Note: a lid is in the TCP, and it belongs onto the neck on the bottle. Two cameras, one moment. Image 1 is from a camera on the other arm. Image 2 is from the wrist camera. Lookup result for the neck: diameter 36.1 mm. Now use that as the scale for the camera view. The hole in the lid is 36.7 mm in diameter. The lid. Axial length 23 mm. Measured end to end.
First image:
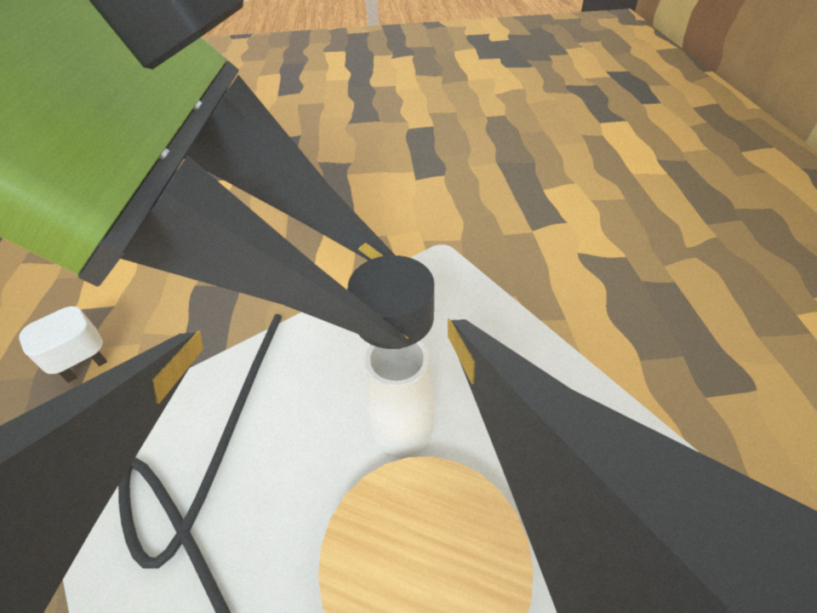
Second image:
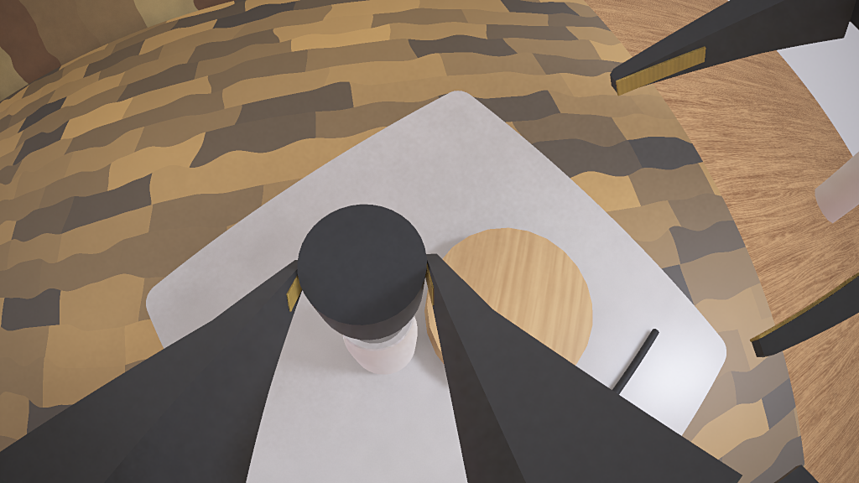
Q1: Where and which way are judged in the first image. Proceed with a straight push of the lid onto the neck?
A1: Yes. It's lined up and straight, so guide it straight on.
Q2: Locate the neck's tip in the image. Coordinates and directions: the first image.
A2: (396, 358)
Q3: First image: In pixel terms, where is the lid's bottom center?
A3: (393, 317)
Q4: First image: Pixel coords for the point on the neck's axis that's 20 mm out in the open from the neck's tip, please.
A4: (395, 335)
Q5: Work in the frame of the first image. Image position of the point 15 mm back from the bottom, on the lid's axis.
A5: (391, 296)
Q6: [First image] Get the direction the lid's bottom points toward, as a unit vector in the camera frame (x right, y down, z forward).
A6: [0.03, 0.67, 0.74]
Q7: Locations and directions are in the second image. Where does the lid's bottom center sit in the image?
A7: (367, 285)
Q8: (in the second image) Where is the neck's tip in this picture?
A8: (374, 311)
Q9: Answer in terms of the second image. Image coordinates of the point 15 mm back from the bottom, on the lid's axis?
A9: (363, 270)
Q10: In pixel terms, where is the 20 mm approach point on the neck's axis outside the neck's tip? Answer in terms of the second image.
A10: (370, 297)
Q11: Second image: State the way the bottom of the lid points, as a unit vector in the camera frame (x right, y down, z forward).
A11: [-0.06, 0.44, 0.90]
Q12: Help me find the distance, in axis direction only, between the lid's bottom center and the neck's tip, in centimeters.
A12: 3.46
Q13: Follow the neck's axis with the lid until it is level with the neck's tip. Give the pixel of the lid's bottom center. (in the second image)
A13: (374, 311)
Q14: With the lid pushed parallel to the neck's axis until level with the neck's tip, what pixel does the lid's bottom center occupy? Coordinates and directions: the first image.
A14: (396, 358)
